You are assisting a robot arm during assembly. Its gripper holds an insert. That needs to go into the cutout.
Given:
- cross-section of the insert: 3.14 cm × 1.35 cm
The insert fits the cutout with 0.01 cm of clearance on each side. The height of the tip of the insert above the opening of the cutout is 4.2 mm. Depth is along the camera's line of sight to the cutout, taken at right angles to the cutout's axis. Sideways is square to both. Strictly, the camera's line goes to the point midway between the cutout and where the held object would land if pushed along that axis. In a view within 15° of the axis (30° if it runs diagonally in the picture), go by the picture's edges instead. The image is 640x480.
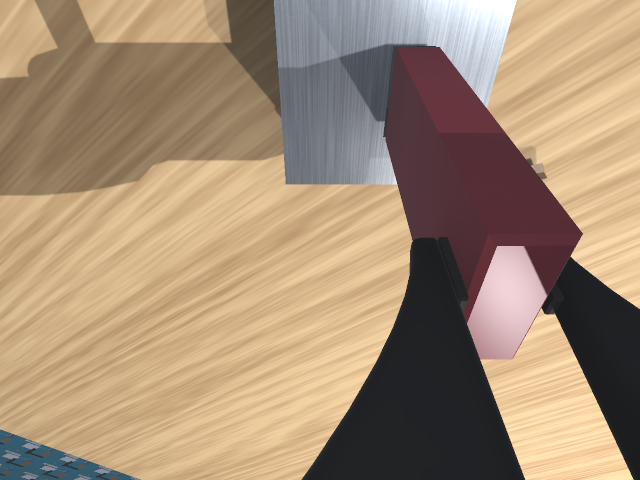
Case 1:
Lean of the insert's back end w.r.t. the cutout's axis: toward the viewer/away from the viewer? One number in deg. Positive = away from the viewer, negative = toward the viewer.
1
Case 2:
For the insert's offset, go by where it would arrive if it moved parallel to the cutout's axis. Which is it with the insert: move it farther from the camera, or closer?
Move it farther from the camera, 1 mm.
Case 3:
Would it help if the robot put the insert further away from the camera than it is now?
Yes
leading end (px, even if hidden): (409, 95)
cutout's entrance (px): (407, 94)
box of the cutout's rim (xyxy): [383, 46, 435, 137]
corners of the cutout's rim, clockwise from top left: (393, 46), (435, 46), (420, 137), (383, 137)
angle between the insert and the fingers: 1 degree
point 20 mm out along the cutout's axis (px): (418, 119)
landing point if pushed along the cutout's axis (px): (407, 91)
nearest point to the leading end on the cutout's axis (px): (409, 99)
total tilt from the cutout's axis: 1 degree
